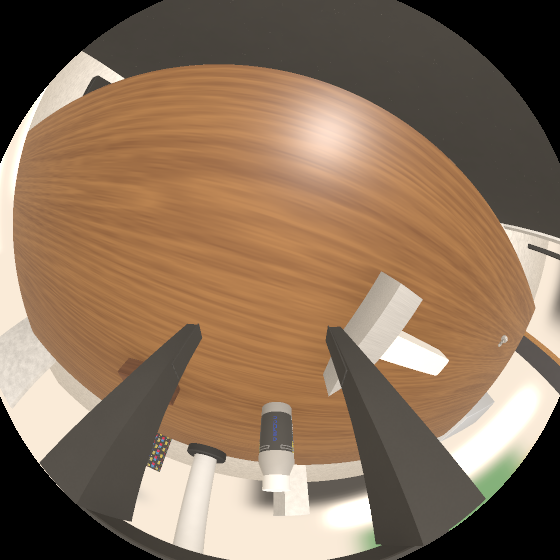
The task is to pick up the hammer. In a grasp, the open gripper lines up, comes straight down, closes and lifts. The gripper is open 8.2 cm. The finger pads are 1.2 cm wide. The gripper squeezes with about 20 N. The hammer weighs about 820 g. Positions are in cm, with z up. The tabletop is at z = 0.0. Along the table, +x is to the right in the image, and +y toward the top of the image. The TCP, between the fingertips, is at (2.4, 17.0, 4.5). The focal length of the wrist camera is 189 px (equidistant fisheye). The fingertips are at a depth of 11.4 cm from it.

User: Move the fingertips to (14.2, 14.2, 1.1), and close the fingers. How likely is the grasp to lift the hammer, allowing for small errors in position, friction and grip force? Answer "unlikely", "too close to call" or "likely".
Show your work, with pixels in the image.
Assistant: Open fingertips: (353, 333) and (419, 326)
Their height above the table: 1.1 cm
Way in: a finger hits the hammer at (362, 342).
Answer: unlikely
